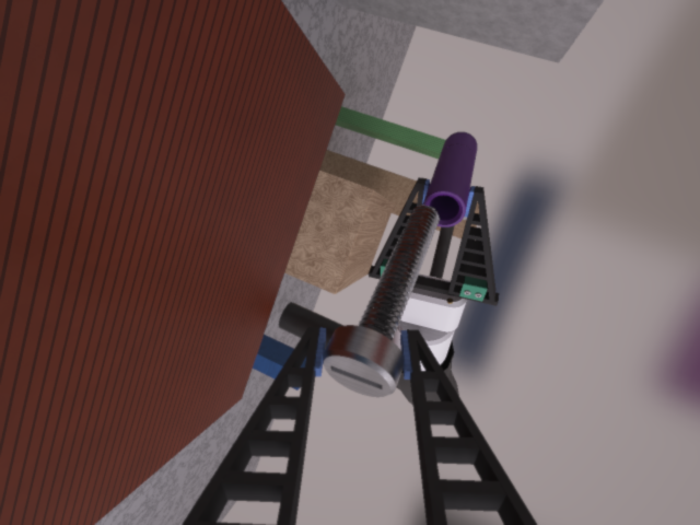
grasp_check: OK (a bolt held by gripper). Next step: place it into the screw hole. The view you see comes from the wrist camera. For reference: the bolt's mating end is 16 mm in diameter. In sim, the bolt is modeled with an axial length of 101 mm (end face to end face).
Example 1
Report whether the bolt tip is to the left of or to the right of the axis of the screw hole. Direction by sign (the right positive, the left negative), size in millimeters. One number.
-8.5

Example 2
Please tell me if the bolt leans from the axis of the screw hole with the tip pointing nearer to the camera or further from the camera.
Nearer

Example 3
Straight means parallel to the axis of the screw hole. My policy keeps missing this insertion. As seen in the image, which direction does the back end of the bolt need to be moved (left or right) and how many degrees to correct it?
Right, 4 degrees

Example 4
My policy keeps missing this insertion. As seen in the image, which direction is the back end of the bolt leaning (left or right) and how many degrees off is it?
Left, 4 degrees

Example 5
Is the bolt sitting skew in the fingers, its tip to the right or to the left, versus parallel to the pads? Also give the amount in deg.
Right, 21°
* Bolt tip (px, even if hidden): x=425, y=216
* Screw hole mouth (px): x=443, y=209
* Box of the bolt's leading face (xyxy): [412, 205, 438, 226]
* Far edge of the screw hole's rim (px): x=439, y=221
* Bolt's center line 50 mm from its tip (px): x=397, y=281
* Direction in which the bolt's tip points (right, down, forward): [0.39, -0.68, 0.62]
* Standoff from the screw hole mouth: 10.1 mm
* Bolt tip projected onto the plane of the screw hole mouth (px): x=428, y=206
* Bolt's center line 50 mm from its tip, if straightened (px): x=405, y=276
